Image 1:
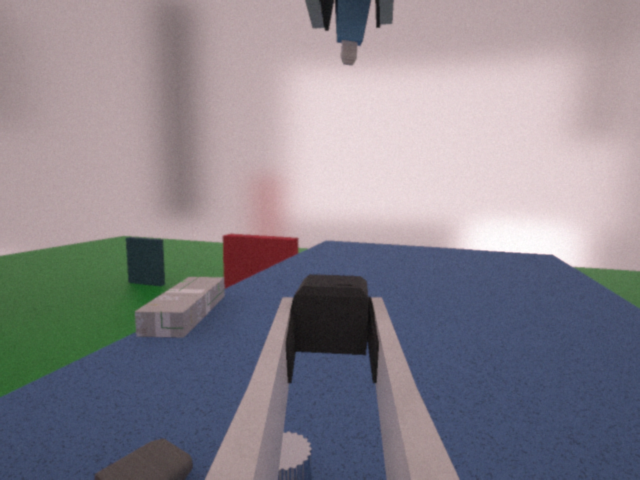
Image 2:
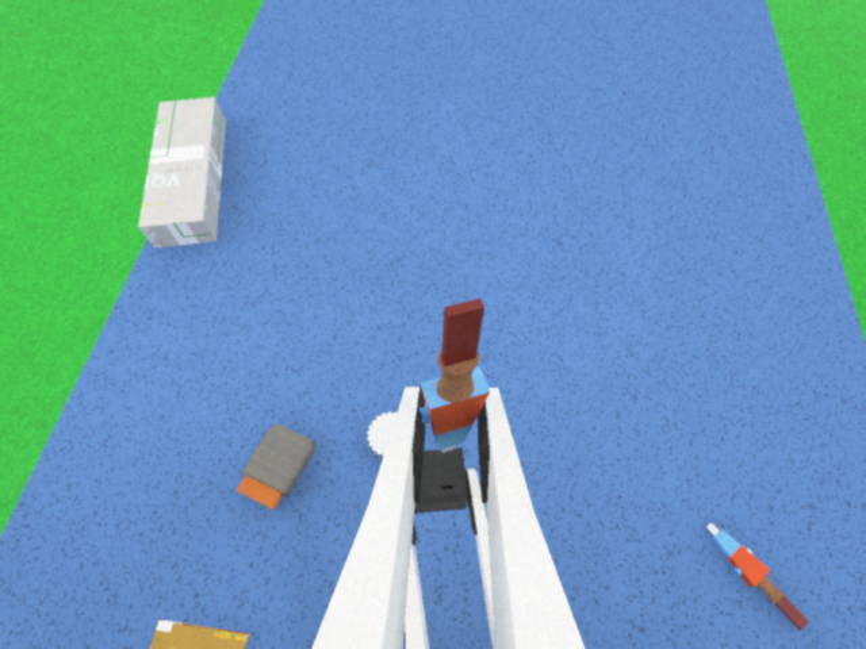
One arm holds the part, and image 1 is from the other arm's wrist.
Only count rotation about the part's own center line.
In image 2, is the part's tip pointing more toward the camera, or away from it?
away

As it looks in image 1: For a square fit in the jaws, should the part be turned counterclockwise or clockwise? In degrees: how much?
20 degrees counterclockwise

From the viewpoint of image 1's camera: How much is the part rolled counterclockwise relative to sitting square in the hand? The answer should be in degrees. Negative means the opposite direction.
-20

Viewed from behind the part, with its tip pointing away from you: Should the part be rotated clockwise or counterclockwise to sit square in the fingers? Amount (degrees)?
20 degrees clockwise
